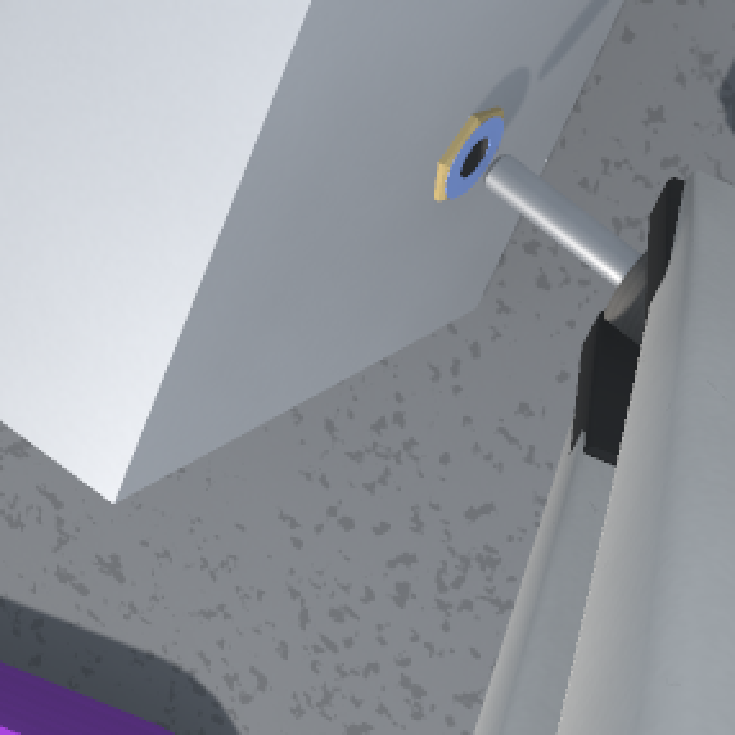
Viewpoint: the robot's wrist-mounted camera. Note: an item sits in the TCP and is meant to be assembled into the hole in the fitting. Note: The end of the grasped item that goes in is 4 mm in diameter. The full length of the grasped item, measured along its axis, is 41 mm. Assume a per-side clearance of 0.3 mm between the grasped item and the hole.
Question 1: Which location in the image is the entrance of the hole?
[474, 157]

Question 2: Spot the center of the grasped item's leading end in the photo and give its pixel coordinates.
[493, 167]

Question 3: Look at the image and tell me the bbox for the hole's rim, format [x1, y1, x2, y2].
[460, 137, 489, 178]

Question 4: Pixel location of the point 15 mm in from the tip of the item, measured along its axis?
[612, 258]

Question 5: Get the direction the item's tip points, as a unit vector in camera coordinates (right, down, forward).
[-0.78, -0.60, 0.17]

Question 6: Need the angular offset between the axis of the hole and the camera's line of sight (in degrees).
71°

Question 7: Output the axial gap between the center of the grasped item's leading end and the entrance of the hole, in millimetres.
1.2 mm

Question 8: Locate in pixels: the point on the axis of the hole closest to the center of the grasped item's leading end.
[484, 164]

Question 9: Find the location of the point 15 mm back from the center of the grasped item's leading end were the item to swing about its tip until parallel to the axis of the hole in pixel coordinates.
[618, 248]

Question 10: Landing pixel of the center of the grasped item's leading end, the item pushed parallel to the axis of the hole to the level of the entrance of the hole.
[483, 160]

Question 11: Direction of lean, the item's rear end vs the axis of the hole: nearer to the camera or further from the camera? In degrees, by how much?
further, 2°

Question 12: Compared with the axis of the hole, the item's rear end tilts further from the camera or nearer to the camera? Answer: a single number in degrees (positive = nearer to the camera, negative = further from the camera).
-2

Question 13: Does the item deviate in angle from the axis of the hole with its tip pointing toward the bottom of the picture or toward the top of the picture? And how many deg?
up, 4°

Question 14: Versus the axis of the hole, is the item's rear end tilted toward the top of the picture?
no

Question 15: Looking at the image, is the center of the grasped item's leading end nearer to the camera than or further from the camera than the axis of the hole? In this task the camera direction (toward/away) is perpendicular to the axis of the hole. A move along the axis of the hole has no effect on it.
further

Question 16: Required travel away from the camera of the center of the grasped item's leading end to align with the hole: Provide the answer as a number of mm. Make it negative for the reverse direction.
-2.8

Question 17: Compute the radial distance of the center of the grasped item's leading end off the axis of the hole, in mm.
2.8 mm
